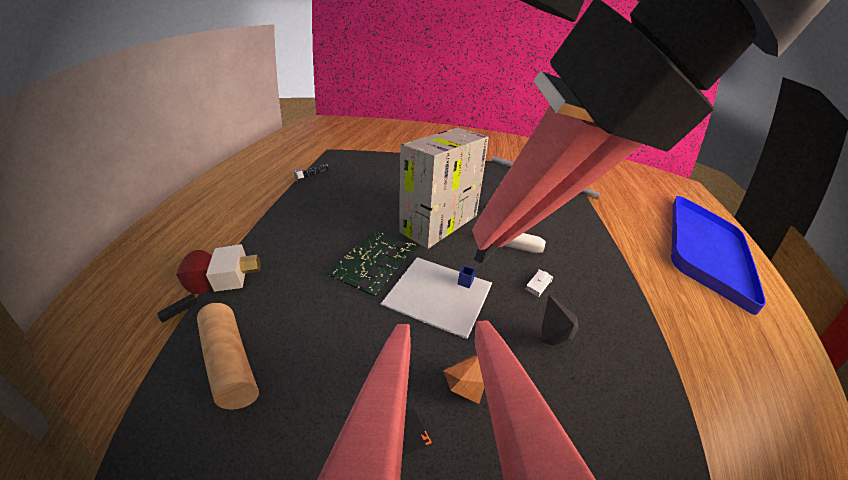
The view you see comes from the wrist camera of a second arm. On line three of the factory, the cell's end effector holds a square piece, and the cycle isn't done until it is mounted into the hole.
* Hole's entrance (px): [467, 271]
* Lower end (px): [479, 259]
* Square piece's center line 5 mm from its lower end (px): [481, 254]
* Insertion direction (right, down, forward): [-0.05, 0.81, 0.59]
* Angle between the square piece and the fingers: 23°
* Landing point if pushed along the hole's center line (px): [477, 269]
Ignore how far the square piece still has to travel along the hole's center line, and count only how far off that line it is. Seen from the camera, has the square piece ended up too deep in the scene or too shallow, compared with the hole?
Too deep
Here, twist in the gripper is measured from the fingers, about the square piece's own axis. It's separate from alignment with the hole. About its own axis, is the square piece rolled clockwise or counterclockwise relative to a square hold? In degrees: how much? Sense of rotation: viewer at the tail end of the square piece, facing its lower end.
Can't tell exactly from this view: probably between 19° counterclockwise and 57° counterclockwise. I'd look again from closer, or from another side.
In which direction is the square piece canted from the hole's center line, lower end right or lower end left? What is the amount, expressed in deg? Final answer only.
Left, 9°
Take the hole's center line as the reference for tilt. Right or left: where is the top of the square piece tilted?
right
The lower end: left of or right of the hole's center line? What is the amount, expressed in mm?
Right, 7.1 mm
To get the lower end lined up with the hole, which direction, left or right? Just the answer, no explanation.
Left
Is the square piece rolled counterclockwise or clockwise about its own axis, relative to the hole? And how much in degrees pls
Hard to tell from this view: somewhere between 23° clockwise and 14° counterclockwise. A closer look or another angle would help.
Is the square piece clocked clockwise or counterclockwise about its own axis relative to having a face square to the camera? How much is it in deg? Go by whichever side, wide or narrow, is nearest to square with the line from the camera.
Can't tell exactly from this view: somewhere between 43° clockwise and 6° clockwise. I'd look again from closer, or from another side.
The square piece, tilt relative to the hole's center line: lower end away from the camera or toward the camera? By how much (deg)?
Can't tell exactly from this view: somewhere between 10° toward and 19° away. A closer look or another angle would help.
